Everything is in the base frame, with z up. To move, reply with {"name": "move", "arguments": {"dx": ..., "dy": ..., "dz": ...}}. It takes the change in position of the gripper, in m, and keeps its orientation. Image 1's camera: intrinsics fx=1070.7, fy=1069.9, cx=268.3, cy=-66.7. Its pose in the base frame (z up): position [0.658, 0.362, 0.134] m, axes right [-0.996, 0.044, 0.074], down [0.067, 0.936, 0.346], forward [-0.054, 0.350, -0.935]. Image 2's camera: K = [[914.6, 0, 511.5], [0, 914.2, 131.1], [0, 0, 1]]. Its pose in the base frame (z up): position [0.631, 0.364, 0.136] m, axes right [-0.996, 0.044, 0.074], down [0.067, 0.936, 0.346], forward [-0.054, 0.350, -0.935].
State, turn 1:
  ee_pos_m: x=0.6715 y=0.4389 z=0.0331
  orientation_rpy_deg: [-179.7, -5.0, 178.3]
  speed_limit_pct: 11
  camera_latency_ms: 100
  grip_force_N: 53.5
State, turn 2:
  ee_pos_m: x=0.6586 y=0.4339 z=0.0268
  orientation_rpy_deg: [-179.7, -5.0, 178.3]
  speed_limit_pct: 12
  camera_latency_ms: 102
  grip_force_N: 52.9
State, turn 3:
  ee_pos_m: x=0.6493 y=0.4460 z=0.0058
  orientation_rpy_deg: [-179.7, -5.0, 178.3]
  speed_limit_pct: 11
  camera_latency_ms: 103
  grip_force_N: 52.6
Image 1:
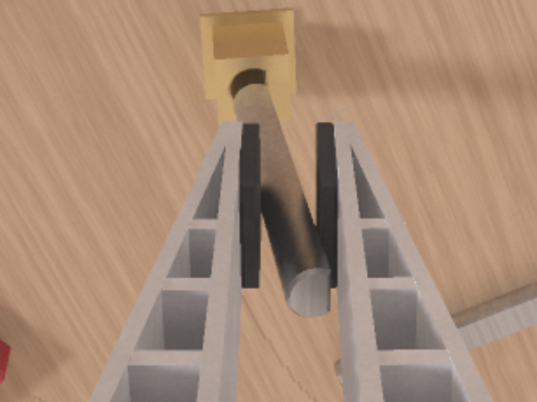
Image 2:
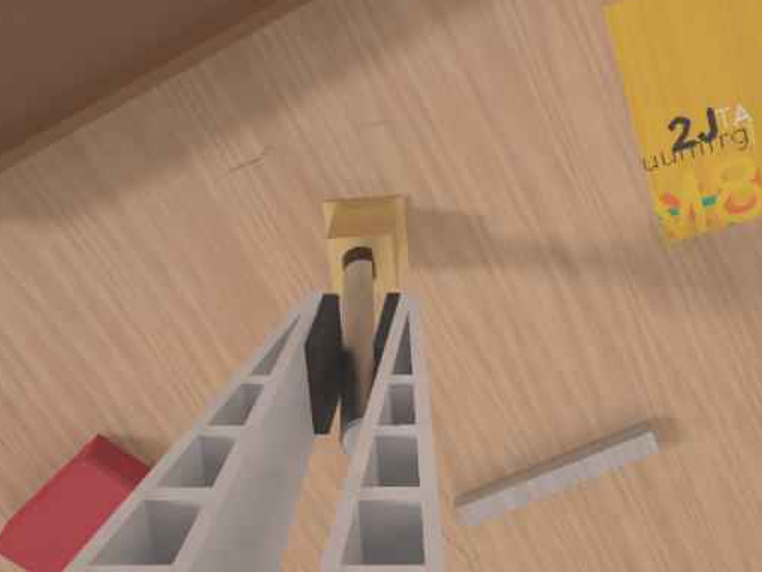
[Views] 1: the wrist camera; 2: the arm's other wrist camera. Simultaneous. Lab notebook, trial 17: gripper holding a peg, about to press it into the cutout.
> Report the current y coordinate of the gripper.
0.4460 m
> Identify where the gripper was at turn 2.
x=0.6586 y=0.4339 z=0.0268
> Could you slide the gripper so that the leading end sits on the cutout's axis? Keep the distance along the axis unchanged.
{"name": "move", "arguments": {"dx": 0.0000, "dy": -0.0011, "dz": 0.0000}}
